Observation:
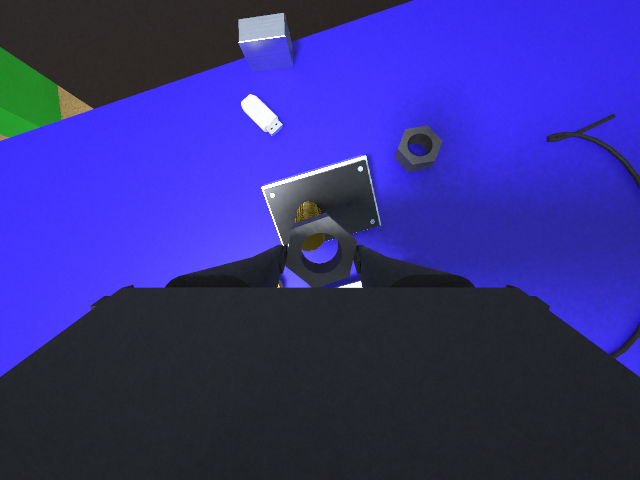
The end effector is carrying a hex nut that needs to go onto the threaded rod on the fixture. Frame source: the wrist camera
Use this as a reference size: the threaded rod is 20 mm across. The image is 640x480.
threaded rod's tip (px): (308, 236)
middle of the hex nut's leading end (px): (319, 245)
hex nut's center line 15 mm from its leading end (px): (320, 252)
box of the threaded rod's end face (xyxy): [293, 222, 323, 250]
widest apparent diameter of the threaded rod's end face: 30 px
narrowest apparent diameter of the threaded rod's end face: 28 px
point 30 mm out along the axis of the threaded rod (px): (308, 256)
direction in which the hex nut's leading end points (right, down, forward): [-0.05, -0.21, 0.98]
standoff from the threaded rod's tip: 15 mm
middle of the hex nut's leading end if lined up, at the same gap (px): (308, 245)
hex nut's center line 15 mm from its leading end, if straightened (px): (320, 256)
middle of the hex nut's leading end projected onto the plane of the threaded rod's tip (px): (318, 236)
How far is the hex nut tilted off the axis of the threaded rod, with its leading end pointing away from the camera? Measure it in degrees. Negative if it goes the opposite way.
7
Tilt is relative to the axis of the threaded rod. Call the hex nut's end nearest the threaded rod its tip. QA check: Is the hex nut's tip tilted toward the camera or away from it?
The tip is tilted 7° away from the camera.
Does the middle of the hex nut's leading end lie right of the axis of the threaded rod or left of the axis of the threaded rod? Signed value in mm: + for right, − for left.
6
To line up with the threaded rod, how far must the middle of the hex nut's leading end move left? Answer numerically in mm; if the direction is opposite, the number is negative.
6
